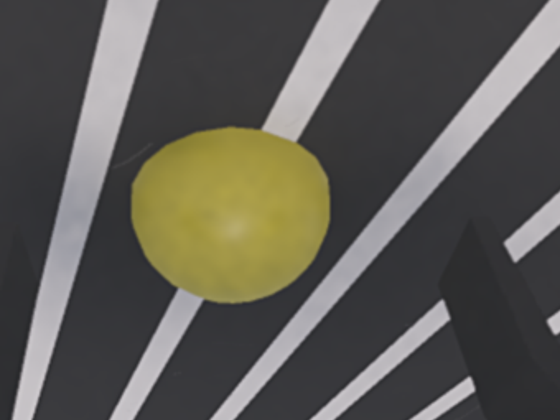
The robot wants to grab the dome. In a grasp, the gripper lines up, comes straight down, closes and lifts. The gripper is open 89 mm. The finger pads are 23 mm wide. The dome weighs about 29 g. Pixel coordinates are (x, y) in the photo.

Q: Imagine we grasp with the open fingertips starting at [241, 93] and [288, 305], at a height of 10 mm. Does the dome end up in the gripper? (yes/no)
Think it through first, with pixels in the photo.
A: Way in: clear.
The fingers overlap it by 19 mm from their tips.
Width at the pads: 52 mm
Once gripped, the pads press on it about 20° from head-on.
Weight: about 29 g
Center of mass: [231, 230], 11 mm horizontally from the middle of where it's gripped
The pads can hold that.
Answer: yes
